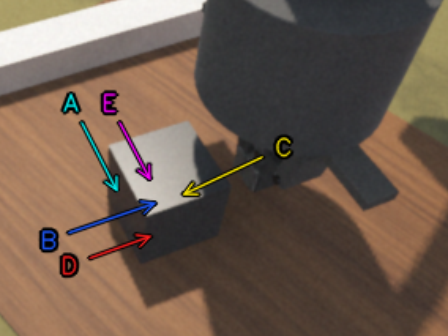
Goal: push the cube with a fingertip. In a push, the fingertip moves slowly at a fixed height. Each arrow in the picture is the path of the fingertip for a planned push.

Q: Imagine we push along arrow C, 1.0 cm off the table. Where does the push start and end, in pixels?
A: From [262, 157] to [184, 194]

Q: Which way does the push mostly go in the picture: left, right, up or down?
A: left

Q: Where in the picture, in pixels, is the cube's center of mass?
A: [164, 191]

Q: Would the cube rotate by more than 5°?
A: No.
